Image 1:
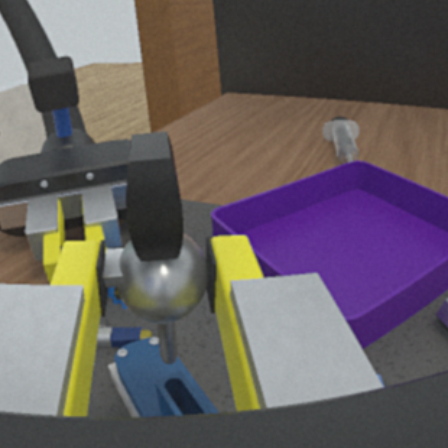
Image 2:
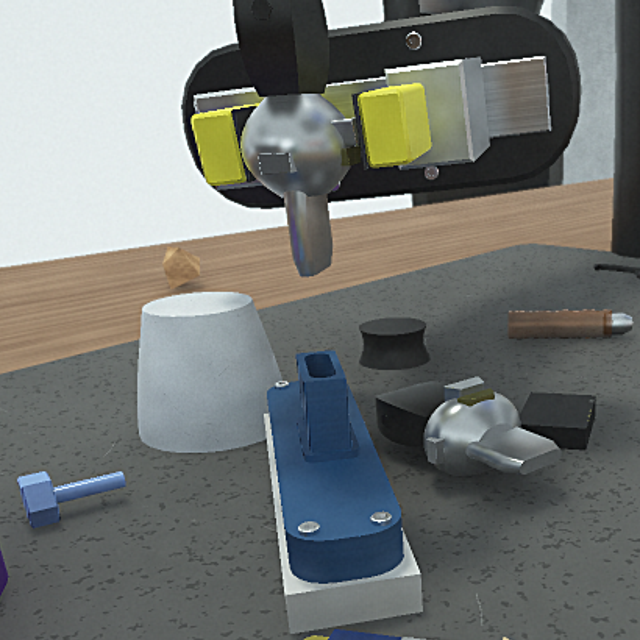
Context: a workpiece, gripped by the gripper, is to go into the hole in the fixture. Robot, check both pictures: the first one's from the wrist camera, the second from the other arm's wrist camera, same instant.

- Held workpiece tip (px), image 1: [168, 345]
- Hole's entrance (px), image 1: [183, 399]
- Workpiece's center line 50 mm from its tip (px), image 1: [156, 217]
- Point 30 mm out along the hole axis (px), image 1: [175, 344]
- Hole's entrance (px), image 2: [319, 365]
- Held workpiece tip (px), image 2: [315, 270]
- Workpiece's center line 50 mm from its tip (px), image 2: [288, 61]
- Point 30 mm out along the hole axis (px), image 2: [308, 257]
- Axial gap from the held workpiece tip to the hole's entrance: 0.027 m
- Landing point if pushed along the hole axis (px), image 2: [325, 368]
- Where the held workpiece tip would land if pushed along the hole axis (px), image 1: [176, 394]

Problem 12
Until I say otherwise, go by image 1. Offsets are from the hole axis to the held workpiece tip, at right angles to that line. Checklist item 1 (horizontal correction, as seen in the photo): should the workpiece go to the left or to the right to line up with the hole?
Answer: Right

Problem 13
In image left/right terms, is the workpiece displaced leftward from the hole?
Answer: Yes

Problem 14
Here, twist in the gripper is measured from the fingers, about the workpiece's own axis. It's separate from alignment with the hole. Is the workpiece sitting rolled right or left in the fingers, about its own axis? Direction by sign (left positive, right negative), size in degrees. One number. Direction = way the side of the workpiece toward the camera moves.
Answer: 0

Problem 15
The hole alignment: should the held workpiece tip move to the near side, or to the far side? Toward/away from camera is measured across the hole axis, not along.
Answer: Near side

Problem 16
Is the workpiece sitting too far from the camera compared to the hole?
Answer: Yes

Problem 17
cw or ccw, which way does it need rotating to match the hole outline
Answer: ccw

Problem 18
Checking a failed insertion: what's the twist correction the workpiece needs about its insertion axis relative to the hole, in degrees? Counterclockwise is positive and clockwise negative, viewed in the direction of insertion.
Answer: 23°

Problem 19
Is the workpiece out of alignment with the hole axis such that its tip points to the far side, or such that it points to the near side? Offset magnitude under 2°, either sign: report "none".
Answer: none
